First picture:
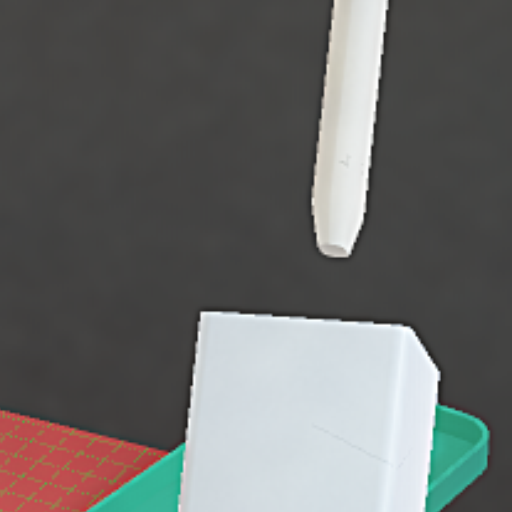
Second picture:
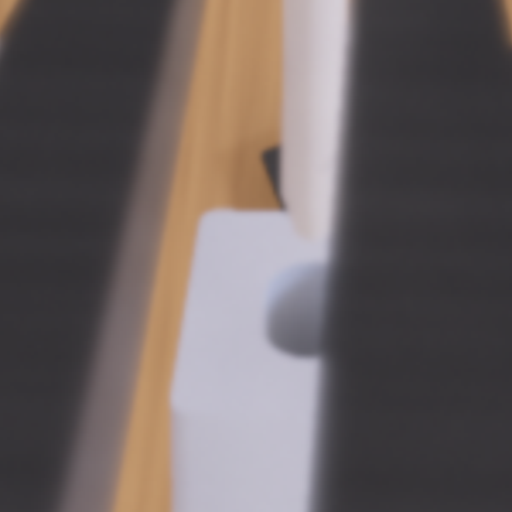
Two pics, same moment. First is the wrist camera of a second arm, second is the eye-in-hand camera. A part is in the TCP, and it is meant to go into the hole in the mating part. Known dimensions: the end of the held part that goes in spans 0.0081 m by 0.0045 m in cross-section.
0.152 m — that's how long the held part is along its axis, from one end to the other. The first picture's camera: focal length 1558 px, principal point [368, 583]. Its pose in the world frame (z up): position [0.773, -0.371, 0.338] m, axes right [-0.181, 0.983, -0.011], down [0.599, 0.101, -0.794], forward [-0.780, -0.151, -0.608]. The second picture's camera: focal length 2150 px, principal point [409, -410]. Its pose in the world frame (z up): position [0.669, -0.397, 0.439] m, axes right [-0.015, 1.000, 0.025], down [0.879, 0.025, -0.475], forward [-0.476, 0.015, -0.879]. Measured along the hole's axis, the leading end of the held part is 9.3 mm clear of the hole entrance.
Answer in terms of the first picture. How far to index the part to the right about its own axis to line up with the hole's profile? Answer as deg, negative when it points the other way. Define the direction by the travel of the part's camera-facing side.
0

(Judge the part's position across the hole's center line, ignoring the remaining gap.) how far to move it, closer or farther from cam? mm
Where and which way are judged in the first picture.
farther, 0.9 mm

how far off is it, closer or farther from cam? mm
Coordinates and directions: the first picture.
closer, 0.9 mm
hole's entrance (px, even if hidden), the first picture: [326, 345]
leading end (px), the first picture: [333, 250]
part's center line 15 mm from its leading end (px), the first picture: [349, 102]
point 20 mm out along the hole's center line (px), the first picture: [348, 147]
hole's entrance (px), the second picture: [313, 308]
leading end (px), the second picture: [312, 220]
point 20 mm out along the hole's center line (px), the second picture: [316, 94]
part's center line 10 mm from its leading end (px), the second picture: [313, 110]
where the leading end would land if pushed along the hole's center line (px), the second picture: [310, 317]
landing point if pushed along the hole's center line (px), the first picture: [323, 342]
